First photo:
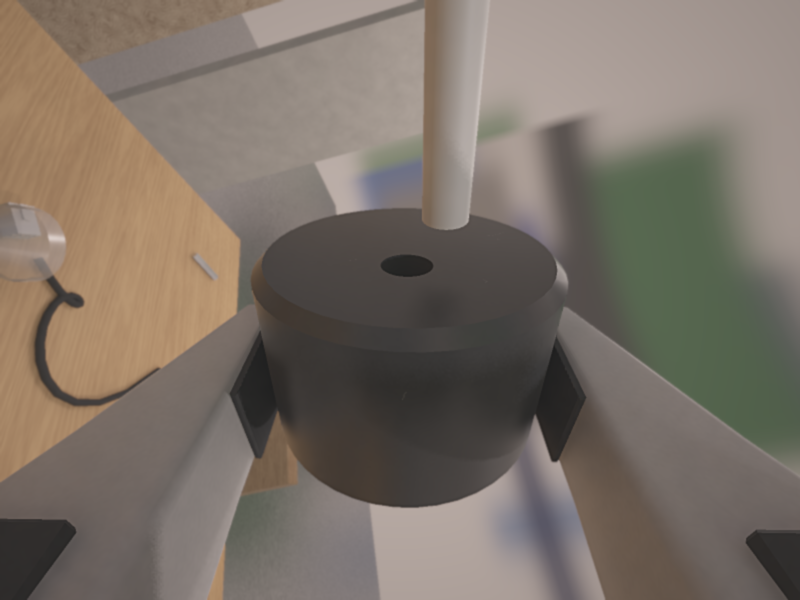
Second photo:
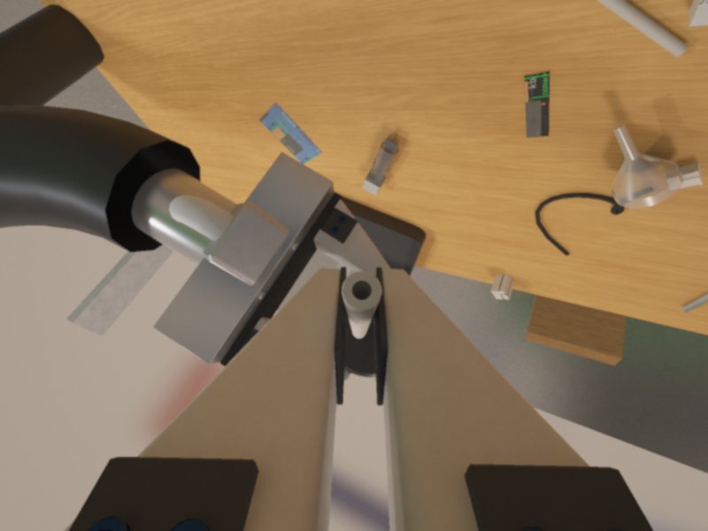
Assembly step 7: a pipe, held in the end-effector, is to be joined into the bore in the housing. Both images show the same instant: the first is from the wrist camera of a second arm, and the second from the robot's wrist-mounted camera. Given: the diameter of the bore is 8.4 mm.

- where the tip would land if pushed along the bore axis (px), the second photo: (357, 331)
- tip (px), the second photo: (359, 331)
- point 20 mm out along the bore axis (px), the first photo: (409, 126)

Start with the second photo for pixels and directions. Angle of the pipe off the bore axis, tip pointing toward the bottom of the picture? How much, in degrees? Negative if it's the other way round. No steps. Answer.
6

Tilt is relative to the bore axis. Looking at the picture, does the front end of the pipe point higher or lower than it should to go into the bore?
lower
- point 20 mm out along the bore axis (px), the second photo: (366, 321)
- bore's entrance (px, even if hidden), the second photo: (361, 321)
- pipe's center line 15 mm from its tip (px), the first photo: (451, 109)
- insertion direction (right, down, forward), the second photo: [-0.10, 0.15, 0.98]
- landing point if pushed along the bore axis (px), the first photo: (442, 262)
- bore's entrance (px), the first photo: (406, 265)
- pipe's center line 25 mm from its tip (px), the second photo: (359, 328)
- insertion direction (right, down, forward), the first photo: [-0.01, 0.86, 0.50]

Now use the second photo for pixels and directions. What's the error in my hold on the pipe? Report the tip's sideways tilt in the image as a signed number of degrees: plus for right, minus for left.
6°

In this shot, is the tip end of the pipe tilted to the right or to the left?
It's tilted to the right.

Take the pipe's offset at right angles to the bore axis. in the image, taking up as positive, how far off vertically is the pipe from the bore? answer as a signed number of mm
-5.3 mm

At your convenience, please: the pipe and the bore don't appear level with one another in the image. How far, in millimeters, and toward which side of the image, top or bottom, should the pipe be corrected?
Toward the top, 5.3 mm
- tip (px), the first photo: (445, 218)

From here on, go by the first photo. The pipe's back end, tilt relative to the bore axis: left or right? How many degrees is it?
1° left
